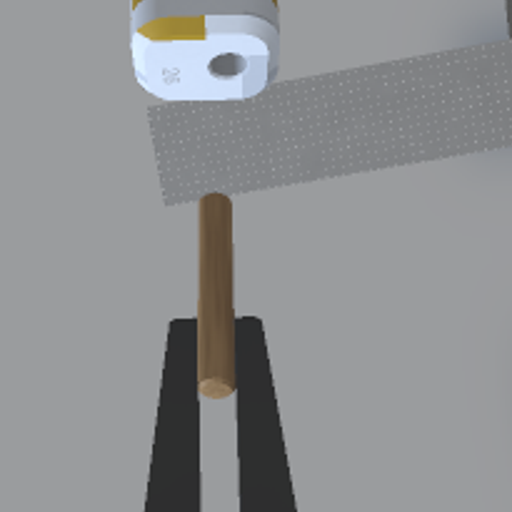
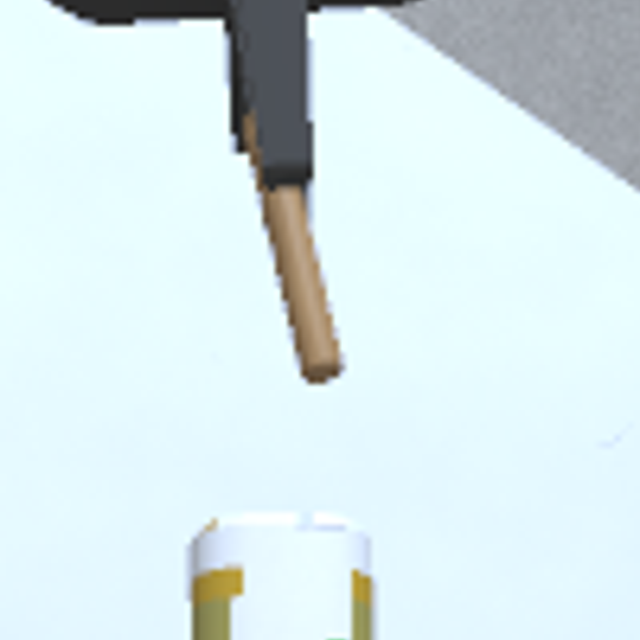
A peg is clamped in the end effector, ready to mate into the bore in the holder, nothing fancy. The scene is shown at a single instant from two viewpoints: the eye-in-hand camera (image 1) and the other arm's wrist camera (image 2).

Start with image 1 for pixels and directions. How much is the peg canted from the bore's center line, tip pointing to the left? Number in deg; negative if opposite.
-0.8
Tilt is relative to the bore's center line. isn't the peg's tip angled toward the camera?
no
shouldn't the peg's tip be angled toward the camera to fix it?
yes
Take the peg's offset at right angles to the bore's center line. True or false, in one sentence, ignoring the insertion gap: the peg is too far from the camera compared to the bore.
True, it is too far from the camera.
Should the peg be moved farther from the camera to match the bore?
No
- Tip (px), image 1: x=215, y=201
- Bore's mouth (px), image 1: x=228, y=66
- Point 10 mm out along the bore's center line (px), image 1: x=231, y=132
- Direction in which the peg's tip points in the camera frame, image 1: [-0.01, -0.84, 0.54]
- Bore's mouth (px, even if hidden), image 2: x=277, y=551
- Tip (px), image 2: x=323, y=375
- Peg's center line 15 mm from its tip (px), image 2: x=290, y=235
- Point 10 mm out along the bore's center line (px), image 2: x=276, y=454
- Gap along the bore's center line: 17.1 mm
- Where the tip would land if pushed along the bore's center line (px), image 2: x=326, y=543
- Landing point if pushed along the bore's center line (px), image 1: x=212, y=89
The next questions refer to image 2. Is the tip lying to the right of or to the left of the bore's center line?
Right
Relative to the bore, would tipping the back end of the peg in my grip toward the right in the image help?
Yes
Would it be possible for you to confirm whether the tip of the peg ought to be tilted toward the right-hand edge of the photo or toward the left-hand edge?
It ought to be tilted toward the left-hand edge.
